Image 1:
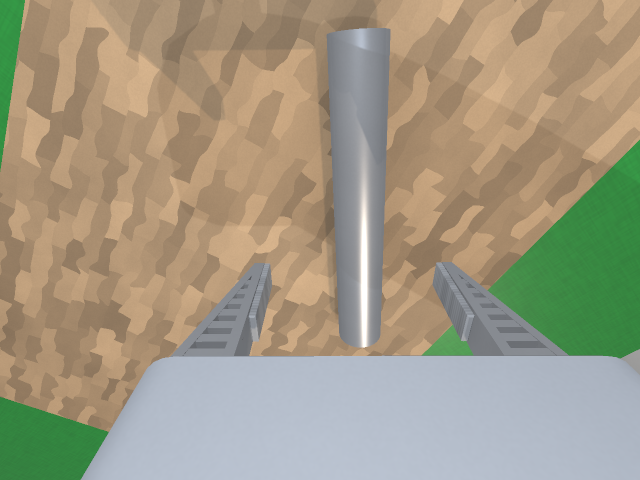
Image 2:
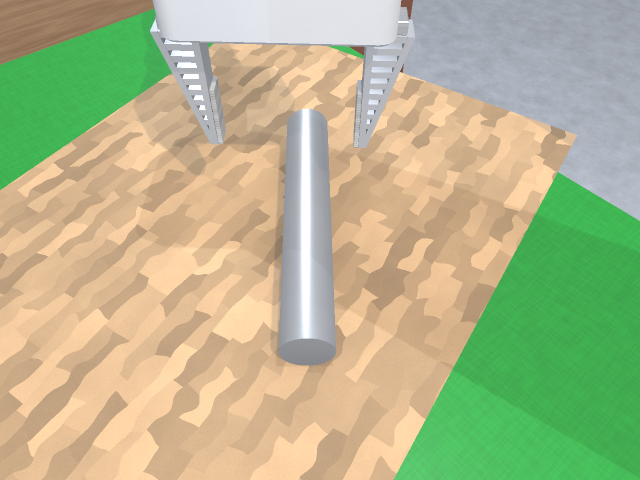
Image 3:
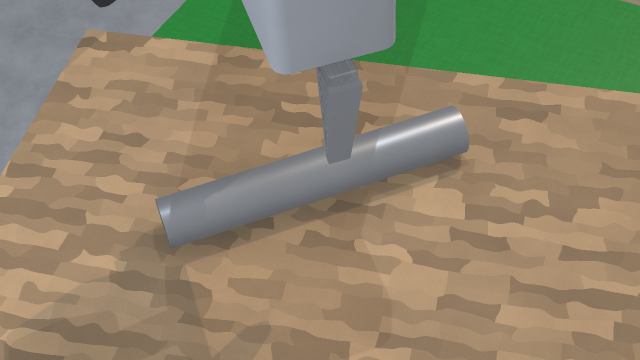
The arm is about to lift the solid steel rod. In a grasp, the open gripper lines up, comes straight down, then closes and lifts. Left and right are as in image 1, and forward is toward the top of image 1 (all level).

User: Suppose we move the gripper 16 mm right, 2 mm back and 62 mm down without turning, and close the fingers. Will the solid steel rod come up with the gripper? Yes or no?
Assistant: Yes
